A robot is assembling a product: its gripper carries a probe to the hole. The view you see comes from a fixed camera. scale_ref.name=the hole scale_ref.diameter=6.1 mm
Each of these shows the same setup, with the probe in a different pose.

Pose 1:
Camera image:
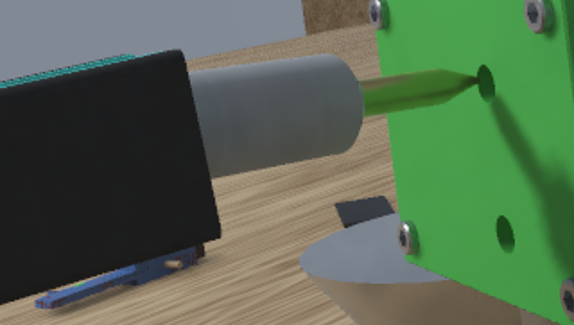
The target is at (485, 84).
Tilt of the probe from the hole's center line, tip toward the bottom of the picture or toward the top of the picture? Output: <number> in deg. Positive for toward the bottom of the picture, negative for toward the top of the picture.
0.8
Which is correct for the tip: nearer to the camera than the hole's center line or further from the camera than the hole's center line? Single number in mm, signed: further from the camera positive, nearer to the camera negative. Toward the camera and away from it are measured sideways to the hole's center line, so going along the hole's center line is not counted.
1.6
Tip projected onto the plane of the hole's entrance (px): (480, 79)
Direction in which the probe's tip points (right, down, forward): [0.70, -0.05, 0.71]

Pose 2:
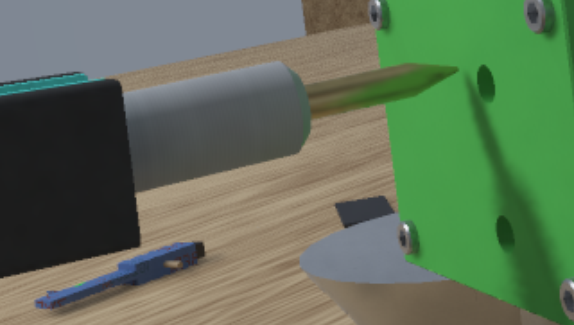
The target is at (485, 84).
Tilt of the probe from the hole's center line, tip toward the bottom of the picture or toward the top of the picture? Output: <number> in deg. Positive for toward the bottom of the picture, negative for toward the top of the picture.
-2.3
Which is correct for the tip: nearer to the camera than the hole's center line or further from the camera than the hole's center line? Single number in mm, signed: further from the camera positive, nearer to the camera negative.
7.2
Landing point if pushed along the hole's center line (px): (463, 68)
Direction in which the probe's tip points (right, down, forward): [0.87, -0.16, 0.46]

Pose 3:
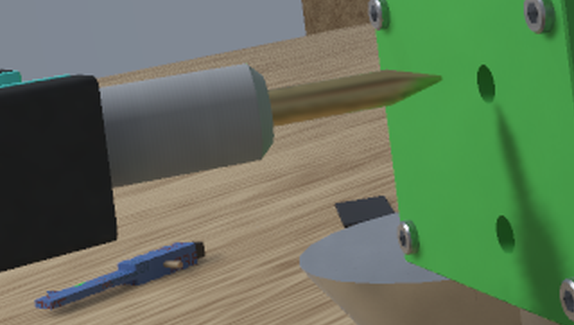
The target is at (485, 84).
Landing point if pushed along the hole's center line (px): (483, 70)
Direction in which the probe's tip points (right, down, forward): [0.94, -0.14, 0.32]

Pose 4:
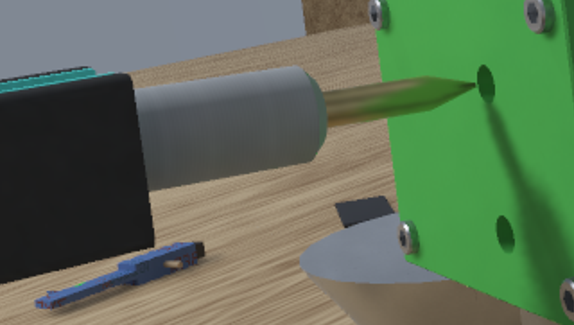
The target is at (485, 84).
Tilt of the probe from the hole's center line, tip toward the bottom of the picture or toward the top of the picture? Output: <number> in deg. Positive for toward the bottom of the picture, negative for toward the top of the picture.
1.0
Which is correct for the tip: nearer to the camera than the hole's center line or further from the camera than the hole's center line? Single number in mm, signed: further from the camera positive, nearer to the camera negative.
2.1
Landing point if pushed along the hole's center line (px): (480, 84)
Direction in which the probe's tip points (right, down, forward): [0.86, -0.10, 0.50]

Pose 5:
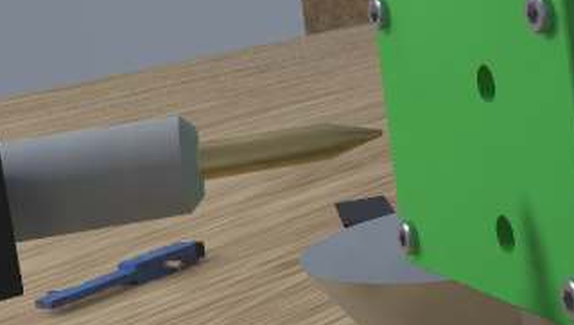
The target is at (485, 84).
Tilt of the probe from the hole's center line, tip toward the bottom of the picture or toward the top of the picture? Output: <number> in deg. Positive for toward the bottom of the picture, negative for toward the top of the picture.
1.9
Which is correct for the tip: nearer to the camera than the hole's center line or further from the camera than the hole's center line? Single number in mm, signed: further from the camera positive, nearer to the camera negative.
-0.1
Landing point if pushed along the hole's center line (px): (491, 111)
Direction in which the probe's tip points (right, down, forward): [0.97, -0.13, 0.18]

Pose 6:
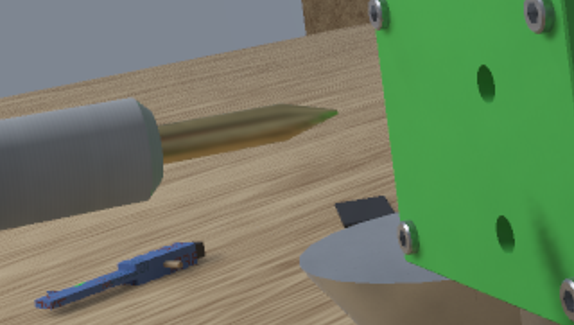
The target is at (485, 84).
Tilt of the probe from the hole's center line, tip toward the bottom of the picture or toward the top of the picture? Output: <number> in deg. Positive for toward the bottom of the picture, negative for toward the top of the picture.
0.0
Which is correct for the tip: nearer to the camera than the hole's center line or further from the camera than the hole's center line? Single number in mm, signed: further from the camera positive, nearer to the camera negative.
0.0
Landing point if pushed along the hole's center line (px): (485, 84)
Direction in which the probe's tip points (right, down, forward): [0.88, -0.12, 0.46]

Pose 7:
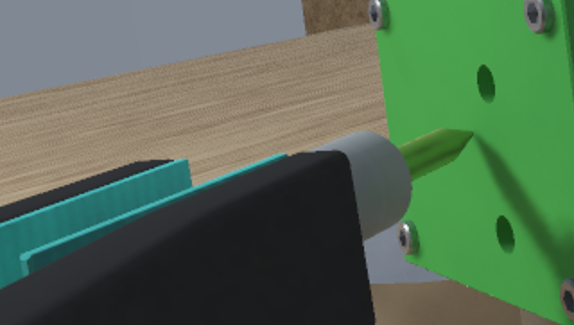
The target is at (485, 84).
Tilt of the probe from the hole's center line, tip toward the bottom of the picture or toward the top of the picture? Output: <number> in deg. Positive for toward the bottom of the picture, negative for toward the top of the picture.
-6.7
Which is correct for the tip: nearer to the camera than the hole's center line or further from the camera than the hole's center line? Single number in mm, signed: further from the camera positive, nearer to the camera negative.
7.8
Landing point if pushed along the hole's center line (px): (473, 132)
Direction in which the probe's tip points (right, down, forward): [0.47, -0.11, 0.88]

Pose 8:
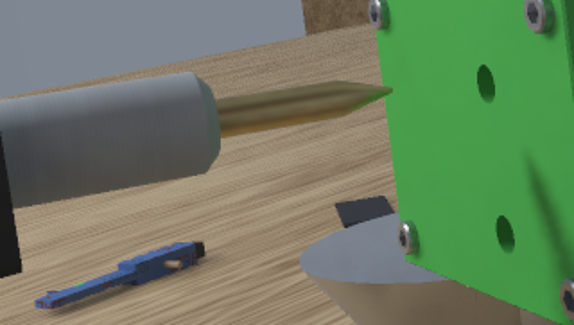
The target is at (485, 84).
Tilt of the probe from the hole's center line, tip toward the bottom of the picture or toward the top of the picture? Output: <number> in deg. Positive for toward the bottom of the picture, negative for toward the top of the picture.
0.7
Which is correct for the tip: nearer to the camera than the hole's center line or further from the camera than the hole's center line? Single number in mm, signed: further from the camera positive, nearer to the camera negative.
-3.6
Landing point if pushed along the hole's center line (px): (493, 71)
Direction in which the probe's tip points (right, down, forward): [0.90, -0.11, 0.43]
